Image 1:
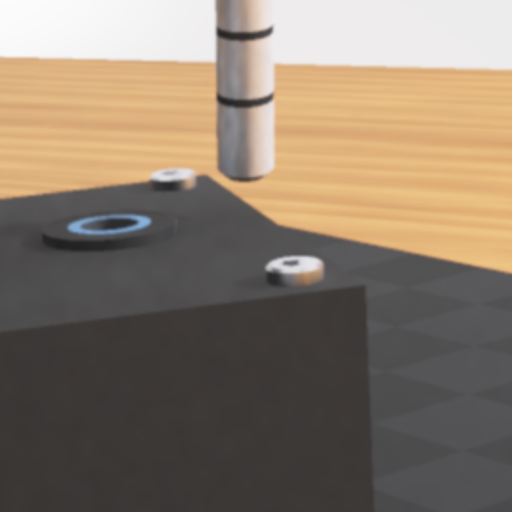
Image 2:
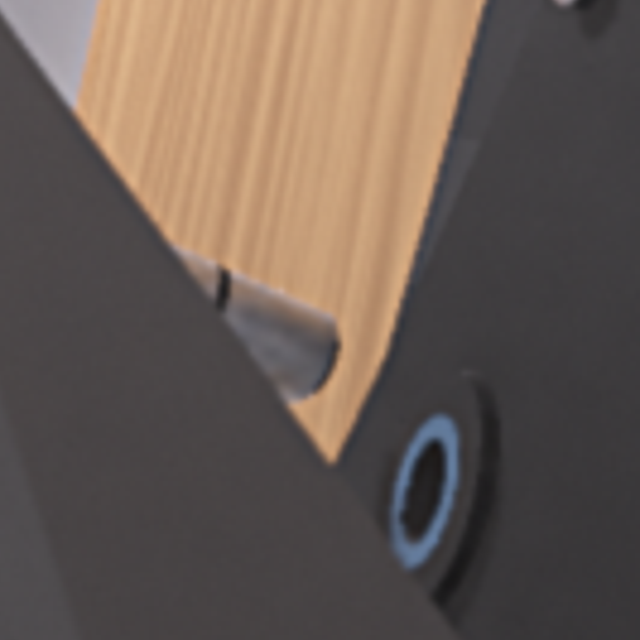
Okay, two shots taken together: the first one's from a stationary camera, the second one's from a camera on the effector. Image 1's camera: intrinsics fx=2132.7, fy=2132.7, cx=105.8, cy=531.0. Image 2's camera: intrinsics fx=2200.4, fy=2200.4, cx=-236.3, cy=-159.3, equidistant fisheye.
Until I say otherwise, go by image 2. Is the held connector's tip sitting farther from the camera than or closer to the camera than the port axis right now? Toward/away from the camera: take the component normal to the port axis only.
Farther

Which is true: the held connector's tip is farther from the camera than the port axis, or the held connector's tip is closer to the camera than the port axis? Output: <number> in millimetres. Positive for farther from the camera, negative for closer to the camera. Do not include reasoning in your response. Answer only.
15

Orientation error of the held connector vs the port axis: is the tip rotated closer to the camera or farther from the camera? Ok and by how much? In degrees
Farther, 6°

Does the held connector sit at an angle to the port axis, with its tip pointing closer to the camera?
No

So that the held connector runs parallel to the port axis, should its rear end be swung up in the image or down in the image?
Down

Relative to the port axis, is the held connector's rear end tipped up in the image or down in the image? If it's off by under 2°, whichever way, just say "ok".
Up

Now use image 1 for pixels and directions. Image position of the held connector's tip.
[245, 175]

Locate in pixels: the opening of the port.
[109, 224]

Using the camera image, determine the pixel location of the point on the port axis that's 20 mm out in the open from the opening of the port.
[94, 41]

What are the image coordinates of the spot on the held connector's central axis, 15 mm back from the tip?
[244, 45]

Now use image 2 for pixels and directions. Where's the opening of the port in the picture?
[424, 491]

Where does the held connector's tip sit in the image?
[322, 363]

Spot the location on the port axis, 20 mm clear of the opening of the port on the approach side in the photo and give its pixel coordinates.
[108, 419]

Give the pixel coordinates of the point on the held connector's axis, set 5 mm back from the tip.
[258, 335]

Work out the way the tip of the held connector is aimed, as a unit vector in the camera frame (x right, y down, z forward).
[0.90, 0.43, 0.07]

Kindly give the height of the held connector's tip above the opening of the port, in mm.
3 mm

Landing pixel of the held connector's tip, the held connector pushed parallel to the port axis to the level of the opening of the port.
[366, 374]

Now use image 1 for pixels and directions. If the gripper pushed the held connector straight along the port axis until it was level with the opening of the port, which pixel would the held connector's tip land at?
[246, 202]
